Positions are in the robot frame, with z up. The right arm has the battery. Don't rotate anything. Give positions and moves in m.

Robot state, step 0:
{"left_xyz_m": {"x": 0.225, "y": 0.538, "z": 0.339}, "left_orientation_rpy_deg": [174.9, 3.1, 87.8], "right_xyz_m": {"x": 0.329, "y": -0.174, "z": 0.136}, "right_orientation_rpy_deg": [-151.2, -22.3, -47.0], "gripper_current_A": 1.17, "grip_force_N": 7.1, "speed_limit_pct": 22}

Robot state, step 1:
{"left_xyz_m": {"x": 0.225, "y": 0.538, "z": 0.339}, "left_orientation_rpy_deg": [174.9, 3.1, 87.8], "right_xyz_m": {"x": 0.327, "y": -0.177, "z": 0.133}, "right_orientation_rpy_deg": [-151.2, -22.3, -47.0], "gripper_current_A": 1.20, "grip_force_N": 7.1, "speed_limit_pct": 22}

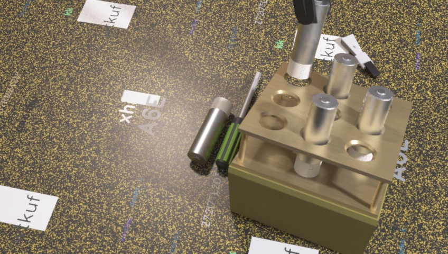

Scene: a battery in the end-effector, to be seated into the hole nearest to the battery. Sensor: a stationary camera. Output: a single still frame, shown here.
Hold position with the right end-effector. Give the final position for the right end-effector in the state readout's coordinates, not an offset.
{"x": 0.327, "y": -0.177, "z": 0.133}
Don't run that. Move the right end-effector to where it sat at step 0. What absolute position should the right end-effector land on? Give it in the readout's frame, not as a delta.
{"x": 0.329, "y": -0.174, "z": 0.136}
